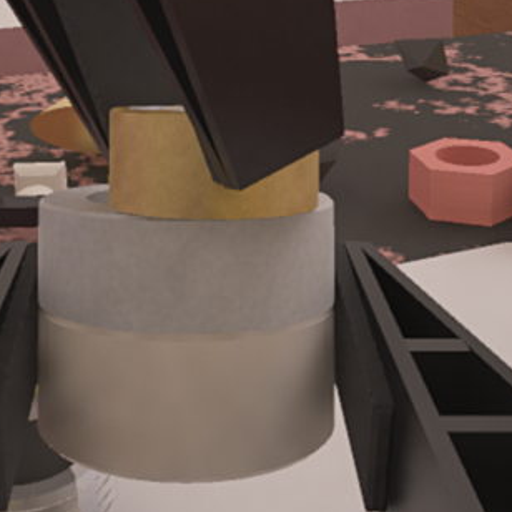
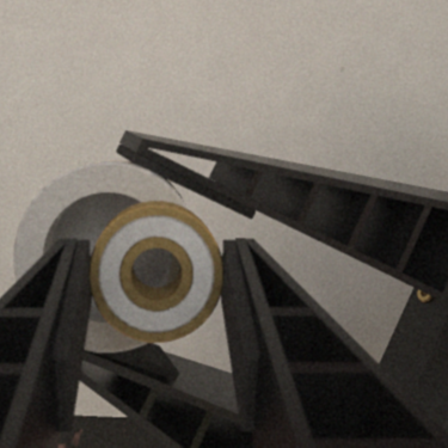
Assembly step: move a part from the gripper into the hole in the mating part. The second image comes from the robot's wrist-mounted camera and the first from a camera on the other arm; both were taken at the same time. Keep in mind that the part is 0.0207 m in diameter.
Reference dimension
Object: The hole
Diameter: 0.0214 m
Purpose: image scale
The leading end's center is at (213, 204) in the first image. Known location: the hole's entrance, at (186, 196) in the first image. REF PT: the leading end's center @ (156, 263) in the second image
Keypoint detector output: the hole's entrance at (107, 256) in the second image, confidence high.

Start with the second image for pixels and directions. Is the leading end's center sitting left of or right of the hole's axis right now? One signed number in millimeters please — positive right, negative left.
8
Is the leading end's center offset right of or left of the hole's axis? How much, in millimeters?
8 mm right
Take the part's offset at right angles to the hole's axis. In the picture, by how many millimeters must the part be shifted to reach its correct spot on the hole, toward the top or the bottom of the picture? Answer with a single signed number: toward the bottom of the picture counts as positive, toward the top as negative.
-1 mm
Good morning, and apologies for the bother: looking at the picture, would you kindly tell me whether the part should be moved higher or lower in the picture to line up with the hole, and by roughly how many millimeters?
Higher, by 1 mm
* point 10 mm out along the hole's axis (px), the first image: (186, 103)
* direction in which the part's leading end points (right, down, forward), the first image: [0.00, 1.00, -0.05]
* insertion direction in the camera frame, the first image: [0.00, 1.00, -0.05]
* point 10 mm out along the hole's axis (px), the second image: (102, 267)
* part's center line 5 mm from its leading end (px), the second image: (156, 268)
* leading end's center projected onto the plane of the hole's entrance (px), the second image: (156, 263)
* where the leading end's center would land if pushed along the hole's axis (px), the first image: (213, 205)
